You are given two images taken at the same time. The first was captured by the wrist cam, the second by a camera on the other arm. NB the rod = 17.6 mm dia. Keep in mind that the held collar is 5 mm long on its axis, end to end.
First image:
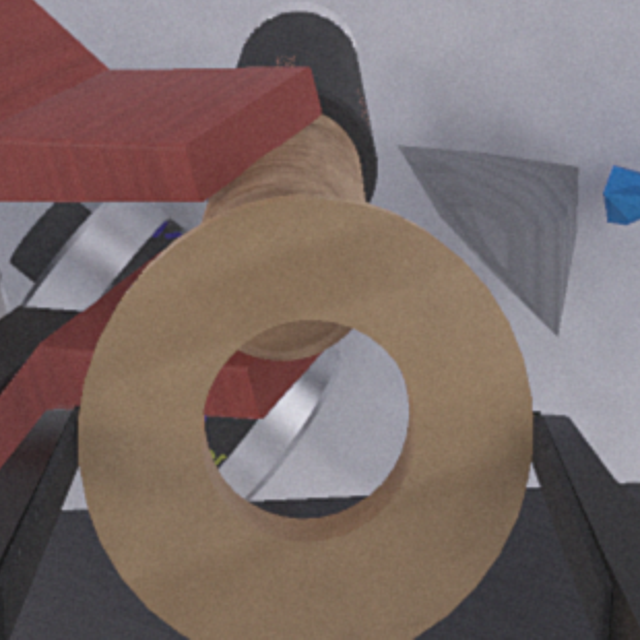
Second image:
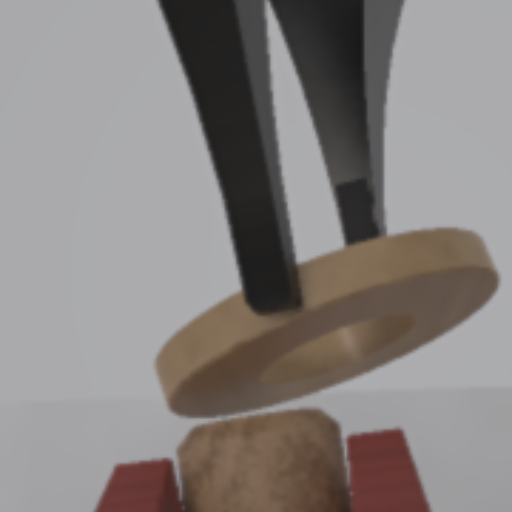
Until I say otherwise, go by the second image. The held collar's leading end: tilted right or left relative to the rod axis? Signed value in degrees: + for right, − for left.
12
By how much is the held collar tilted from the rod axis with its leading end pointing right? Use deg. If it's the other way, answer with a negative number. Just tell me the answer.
12
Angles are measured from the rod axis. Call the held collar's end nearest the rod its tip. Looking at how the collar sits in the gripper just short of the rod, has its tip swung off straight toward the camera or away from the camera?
Its tip has swung 7° toward the camera.
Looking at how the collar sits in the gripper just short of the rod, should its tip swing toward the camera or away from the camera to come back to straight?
Its tip should swing 7° away from the camera.
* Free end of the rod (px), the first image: x=281, y=283
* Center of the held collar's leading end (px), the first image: x=306, y=412
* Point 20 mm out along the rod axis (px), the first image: x=271, y=397
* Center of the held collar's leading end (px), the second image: x=339, y=350
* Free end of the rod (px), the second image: x=256, y=417
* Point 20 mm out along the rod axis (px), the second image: x=233, y=239
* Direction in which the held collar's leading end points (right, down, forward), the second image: [0.37, 0.89, -0.28]
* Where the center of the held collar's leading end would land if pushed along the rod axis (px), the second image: x=347, y=403
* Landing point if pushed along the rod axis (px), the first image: x=307, y=378
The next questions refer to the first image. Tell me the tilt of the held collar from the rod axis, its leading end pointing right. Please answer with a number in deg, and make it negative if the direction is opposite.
-3
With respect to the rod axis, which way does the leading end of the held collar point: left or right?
Left
